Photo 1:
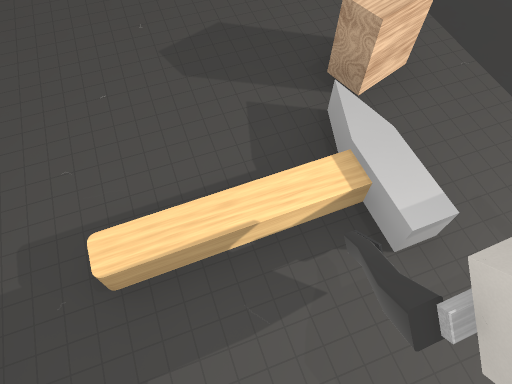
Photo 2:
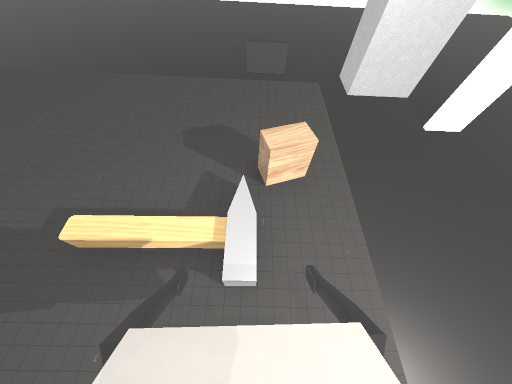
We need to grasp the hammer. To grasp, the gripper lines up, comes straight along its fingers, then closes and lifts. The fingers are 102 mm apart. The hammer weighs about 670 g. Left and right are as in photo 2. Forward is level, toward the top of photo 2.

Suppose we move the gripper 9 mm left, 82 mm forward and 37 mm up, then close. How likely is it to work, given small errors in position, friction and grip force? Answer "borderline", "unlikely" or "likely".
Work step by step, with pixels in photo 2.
Open fingertips: [184, 170] and [293, 171]
Their height above the table: 67 mm
Way in: clear.
Between the pads: nothing. They close 47 mm to the side of it.
Answer: unlikely

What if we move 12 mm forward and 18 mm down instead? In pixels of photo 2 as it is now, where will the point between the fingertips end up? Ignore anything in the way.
[247, 262]

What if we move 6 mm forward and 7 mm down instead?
[247, 266]
